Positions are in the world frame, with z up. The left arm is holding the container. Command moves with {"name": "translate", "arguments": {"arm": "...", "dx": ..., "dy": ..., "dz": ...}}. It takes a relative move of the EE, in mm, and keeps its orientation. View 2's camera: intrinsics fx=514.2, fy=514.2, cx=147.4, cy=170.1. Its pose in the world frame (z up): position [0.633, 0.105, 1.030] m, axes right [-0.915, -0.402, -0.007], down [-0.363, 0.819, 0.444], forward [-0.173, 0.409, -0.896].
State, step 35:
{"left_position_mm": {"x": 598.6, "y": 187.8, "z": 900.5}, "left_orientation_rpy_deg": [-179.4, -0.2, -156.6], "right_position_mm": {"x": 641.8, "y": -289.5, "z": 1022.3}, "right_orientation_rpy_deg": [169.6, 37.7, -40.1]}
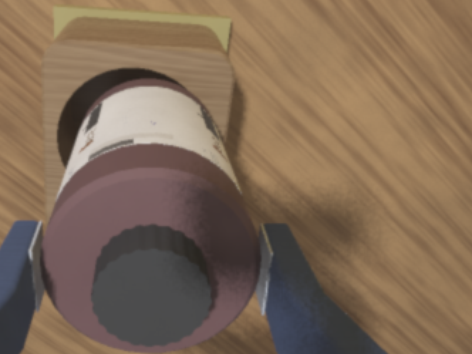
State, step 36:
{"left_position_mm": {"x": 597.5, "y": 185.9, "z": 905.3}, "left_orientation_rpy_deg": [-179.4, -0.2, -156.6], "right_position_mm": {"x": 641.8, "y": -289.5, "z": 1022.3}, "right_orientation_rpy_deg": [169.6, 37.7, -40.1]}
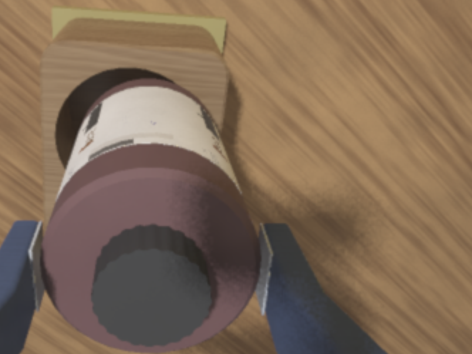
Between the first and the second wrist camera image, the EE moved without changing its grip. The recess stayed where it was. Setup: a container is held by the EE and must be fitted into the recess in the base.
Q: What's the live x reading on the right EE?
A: 641.8
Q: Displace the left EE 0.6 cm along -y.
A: {"name": "translate", "arguments": {"arm": "left", "dx": 0.0, "dy": -6.0, "dz": 0.0}}
